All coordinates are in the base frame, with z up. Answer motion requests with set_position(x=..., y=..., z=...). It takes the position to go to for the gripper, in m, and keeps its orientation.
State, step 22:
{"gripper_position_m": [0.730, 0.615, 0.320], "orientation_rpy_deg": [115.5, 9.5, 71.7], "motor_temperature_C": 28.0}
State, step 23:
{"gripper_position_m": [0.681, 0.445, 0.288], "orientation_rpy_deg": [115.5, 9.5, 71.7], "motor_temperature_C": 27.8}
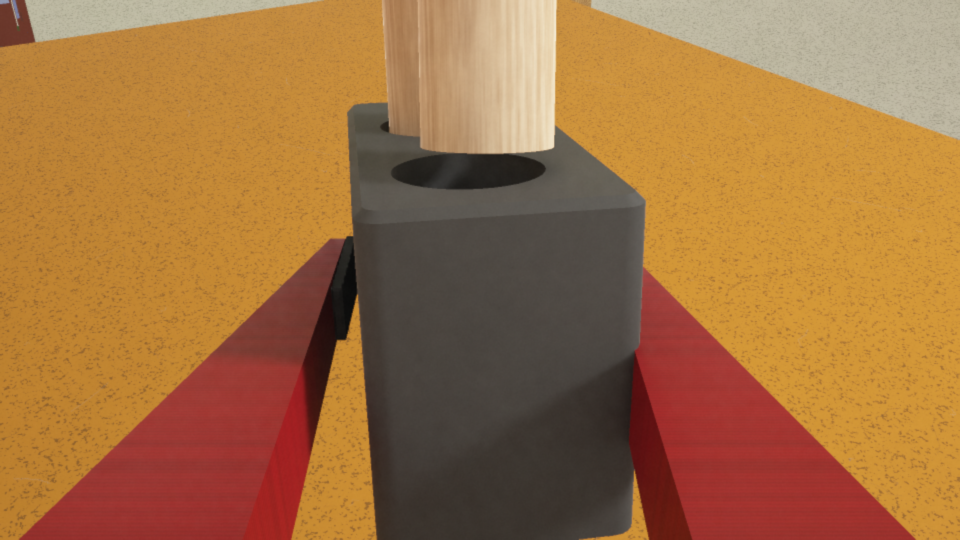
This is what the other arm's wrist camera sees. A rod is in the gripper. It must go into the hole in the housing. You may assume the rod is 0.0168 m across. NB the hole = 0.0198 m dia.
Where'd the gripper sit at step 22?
[0.730, 0.615, 0.320]
